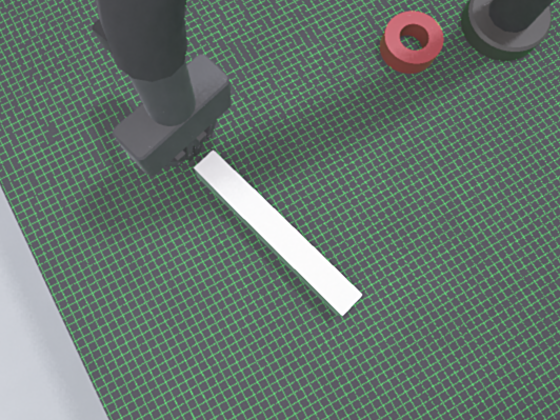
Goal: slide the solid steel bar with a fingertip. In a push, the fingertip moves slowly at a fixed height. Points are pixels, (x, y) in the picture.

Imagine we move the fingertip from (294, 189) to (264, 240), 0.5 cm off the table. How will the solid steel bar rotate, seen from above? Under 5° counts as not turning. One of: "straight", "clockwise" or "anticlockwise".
anticlockwise
